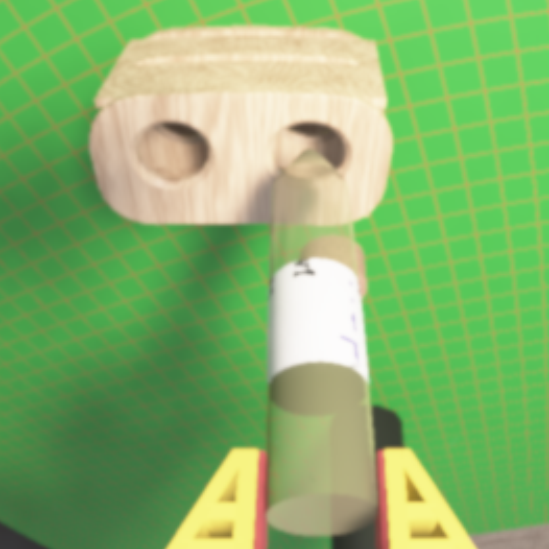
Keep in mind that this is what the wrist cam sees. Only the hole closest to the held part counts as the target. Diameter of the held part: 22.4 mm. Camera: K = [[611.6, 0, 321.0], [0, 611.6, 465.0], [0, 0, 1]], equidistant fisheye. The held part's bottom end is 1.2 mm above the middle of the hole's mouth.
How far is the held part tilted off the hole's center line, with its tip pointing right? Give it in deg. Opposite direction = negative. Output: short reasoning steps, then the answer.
Tip at x=308, y=155
50 mm back along its center line: x=312, y=264
If it were straight, that would be at x=307, y=260
The difference has a component of 5.8 px right
At about 3.89 px/mm, that's 5.8 / 3.89 = 1.5 mm
Its tail end leans asin(1.5 / 50) = 2° that way, so its tip points left
Final answer: -2

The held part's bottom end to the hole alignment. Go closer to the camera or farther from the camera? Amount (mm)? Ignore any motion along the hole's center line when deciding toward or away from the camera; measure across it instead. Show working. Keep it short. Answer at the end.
Tip at x=308, y=155, hole at x=308, y=156
Gap along the axis ≈ 1.2 mm
Pushed straight in, it lands at x=308, y=153
Its miss has a component of 2.9 px closer to the camera
Scale that way ≈ 2.56 px/mm
Offset = 2.9 / 2.56 = 1.1 mm
Final answer: 1.1 mm farther

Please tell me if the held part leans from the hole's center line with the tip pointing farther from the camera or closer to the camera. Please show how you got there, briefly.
If it were straight, the held part would be seen about 33° from end-on
It's seen about 35° from end-on
Its tail end leans 35 - 33 = 2° farther from the camera, so its tip points closer to the camera
Final answer: closer

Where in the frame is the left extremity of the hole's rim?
x=271, y=156

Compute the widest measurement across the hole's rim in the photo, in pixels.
75

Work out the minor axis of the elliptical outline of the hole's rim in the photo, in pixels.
60

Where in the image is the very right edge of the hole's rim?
x=346, y=157

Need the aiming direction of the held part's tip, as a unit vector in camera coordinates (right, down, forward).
[-0.04, -0.90, 0.44]

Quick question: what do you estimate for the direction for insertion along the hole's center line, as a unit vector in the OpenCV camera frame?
[-0.01, -0.88, 0.47]

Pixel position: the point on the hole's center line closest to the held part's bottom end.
x=308, y=158

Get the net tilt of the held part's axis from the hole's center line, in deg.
2
